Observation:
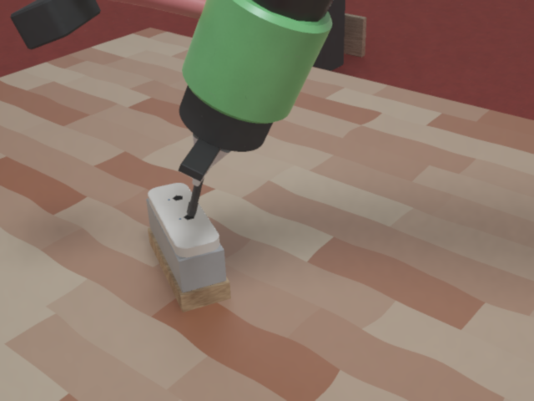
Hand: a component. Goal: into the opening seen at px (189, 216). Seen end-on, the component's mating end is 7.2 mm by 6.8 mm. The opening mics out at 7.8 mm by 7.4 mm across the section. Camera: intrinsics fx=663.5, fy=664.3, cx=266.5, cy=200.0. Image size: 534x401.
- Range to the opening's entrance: 50.4 cm
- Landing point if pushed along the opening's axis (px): (192, 225)
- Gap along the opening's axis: 0.0099 m
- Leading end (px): (191, 214)
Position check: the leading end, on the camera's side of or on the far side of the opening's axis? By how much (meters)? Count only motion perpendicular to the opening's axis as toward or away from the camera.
Camera's side, 0.0123 m
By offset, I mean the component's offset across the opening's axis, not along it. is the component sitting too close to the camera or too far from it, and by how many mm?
too close to the camera, 12.3 mm
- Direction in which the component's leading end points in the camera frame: [-0.25, 0.83, 0.51]
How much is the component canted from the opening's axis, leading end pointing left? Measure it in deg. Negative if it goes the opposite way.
16
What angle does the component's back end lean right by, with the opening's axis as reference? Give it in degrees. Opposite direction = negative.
16
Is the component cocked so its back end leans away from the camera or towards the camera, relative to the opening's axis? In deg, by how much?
Towards, 3 deg
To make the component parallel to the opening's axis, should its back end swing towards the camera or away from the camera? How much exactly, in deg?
Away, 3 deg
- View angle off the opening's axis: 58 deg
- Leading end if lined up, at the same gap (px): (188, 205)
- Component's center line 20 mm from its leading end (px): (196, 191)
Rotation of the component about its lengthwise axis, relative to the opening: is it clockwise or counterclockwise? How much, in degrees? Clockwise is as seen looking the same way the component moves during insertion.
Hard to tell from this view: somewhere between 44 deg clockwise and 2 deg counterclockwise. I'd look again from closer, or from another side.
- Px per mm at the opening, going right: 1.3
